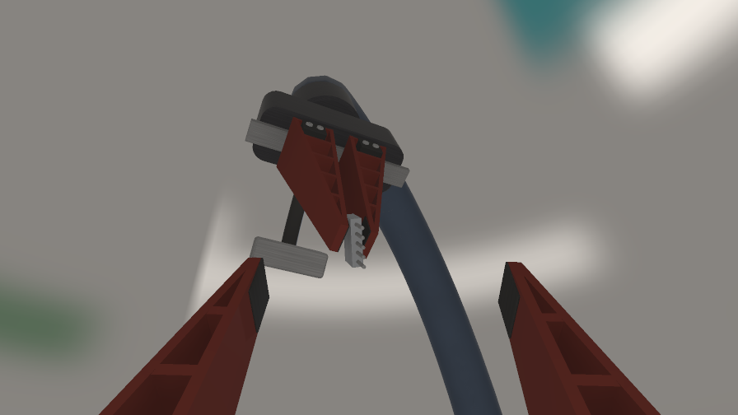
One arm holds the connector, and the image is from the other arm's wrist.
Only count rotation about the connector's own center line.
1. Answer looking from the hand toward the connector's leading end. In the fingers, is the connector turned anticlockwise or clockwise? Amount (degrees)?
clockwise, 19.6°

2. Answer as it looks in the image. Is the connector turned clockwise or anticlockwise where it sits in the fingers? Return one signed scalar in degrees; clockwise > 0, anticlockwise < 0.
-19.6

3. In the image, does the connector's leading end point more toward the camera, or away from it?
toward
